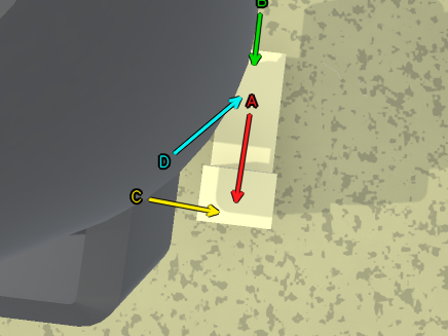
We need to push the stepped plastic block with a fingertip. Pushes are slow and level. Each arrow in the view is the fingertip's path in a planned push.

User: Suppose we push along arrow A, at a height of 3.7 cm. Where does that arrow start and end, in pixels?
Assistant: From (249, 115) to (236, 200)

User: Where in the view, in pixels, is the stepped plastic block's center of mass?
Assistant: (243, 153)

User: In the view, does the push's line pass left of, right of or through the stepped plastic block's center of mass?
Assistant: Through it

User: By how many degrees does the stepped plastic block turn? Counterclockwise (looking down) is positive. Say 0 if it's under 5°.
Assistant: 0
